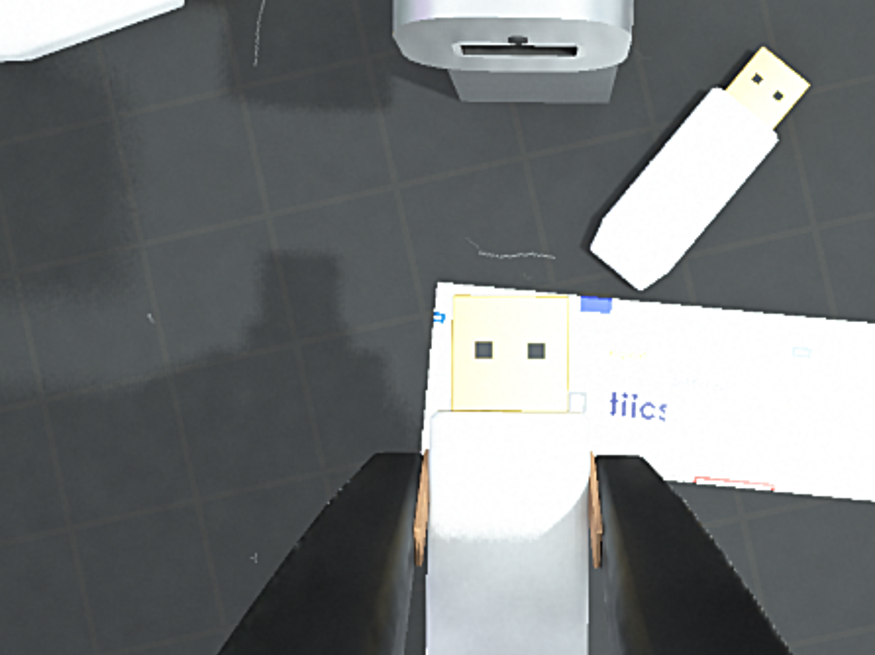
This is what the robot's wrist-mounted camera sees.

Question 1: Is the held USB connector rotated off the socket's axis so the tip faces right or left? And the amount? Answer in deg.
Left, 1 degree
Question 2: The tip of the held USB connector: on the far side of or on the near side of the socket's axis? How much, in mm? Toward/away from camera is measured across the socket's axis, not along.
Near side, 3.8 mm
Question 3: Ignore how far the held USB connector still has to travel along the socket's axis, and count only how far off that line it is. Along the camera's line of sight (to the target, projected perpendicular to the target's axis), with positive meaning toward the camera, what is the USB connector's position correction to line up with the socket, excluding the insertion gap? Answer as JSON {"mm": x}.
{"mm": -3.8}
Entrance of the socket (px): (519, 50)
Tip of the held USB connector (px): (510, 296)
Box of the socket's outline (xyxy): [459, 44, 577, 56]
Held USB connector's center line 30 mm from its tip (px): (507, 587)
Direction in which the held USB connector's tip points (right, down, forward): [0.01, -1.00, 0.05]
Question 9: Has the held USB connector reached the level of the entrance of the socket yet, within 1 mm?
No
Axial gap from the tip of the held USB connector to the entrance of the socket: 26.5 mm
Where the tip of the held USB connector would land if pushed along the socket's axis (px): (515, 41)
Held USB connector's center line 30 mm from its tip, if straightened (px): (504, 585)
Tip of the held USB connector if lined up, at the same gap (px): (514, 297)
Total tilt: 2 degrees
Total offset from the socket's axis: 3.8 mm
